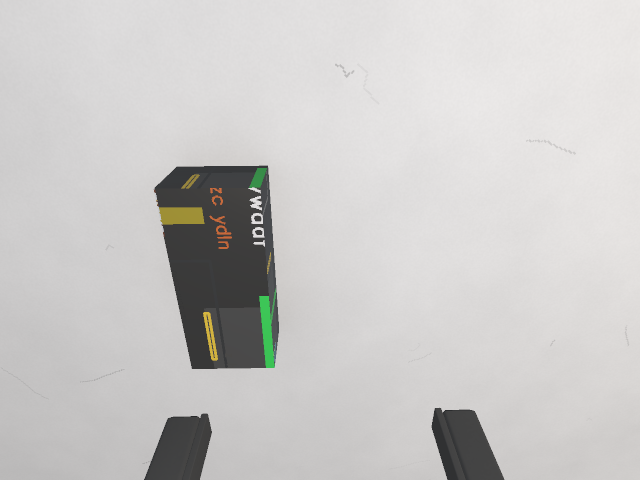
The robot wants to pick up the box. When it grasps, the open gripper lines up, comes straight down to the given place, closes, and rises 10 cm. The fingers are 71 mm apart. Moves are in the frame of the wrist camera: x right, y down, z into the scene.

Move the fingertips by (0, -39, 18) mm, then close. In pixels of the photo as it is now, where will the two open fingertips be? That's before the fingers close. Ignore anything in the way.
(223, 291) and (417, 286)

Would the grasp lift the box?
No

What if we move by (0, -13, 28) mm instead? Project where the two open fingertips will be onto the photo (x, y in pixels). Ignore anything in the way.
(230, 354) and (411, 350)

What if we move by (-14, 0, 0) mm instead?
(167, 422) and (389, 416)

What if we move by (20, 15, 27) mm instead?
(281, 427) and (463, 422)

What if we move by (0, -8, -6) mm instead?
(204, 406) and (438, 401)

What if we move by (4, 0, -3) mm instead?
(218, 427) and (447, 421)
